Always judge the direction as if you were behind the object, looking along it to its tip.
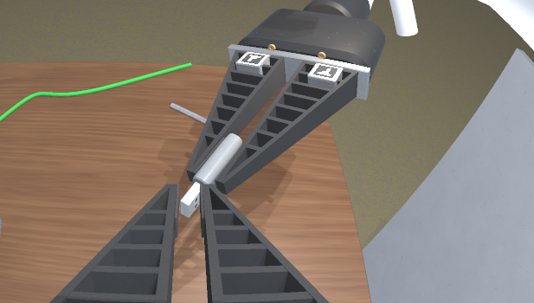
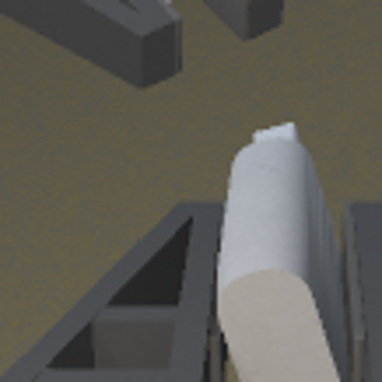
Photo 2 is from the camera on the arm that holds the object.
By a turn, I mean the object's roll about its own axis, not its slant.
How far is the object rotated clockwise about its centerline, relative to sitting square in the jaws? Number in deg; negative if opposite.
-17
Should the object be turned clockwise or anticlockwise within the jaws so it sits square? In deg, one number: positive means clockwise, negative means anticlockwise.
17
